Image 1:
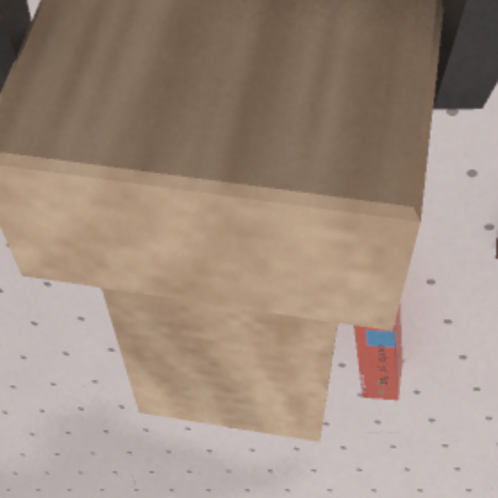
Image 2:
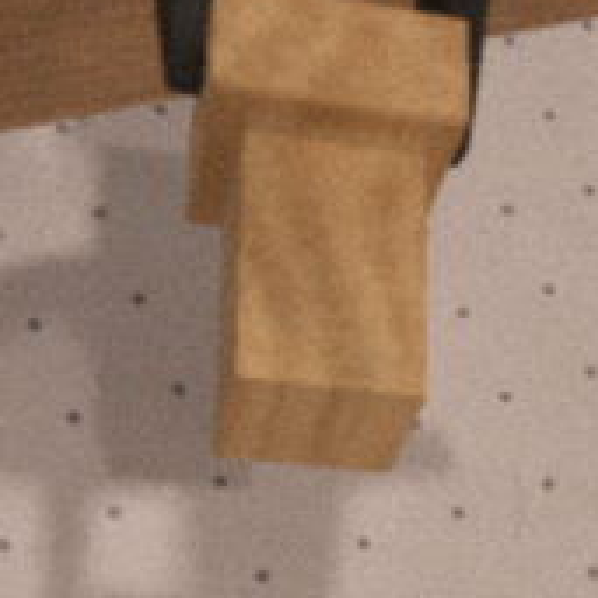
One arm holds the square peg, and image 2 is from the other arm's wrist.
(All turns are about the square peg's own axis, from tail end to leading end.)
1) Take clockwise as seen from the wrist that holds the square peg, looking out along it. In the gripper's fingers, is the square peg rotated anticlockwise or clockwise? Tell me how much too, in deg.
Clockwise, 11°
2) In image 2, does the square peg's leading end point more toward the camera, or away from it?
Toward
